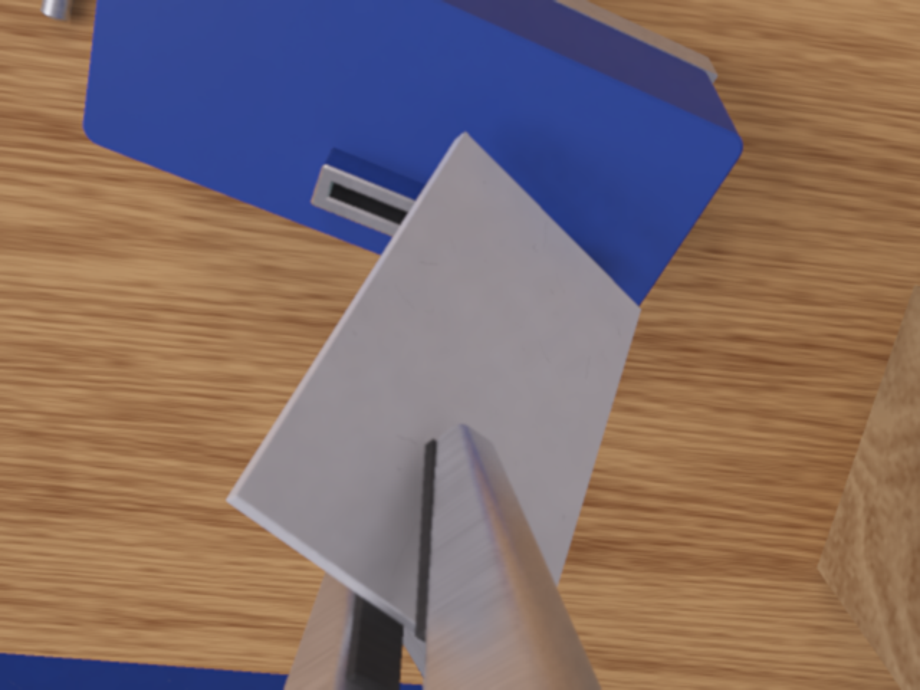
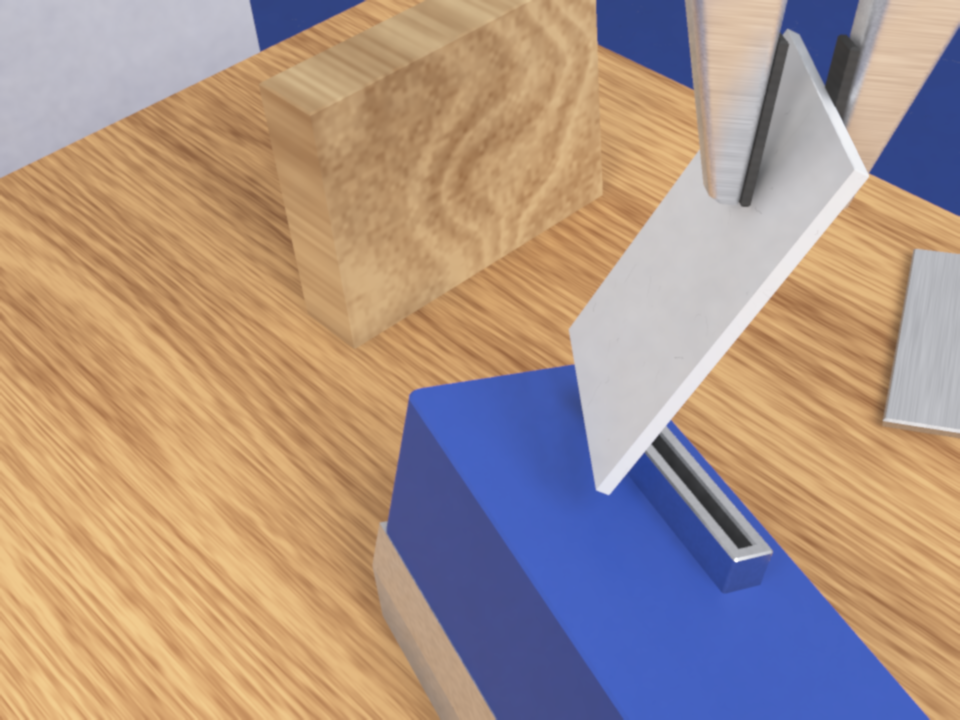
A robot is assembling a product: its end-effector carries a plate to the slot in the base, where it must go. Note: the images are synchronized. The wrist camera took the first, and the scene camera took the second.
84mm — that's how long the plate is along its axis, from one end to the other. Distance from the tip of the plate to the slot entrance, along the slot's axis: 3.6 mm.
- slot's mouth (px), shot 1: [449, 238]
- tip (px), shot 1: [552, 227]
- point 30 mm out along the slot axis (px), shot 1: [434, 319]
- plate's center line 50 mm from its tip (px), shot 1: [468, 417]
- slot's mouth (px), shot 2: [676, 462]
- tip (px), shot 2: [587, 407]
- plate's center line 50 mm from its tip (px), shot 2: [720, 234]
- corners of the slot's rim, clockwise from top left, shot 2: [607, 389], [621, 387], [753, 543], [739, 547]
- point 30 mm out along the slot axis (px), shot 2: [712, 346]
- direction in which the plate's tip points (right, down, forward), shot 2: [-0.48, 0.70, 0.53]
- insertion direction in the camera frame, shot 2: [-0.16, 0.81, 0.57]
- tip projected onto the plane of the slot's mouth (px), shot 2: [583, 420]
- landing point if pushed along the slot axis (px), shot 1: [552, 219]

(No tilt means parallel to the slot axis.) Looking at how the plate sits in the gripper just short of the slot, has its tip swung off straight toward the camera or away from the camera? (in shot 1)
Its tip has swung 13° toward the camera.

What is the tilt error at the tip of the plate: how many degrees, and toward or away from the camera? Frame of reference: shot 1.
13° toward the camera

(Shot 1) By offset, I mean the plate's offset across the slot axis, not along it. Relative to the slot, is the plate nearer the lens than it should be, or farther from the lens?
Nearer

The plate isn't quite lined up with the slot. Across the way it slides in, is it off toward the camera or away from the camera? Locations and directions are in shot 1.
toward

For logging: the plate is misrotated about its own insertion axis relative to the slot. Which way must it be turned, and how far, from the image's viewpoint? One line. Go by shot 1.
counterclockwise 21 degrees

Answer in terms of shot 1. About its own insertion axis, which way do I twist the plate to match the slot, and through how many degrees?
Counterclockwise, through 21 degrees.

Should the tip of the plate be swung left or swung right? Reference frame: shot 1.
It should be swung left.

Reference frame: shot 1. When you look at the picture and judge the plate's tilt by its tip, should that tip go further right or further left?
The tip should go further left.

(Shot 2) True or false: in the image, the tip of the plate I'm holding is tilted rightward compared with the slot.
False

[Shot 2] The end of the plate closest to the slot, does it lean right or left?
It leans left.
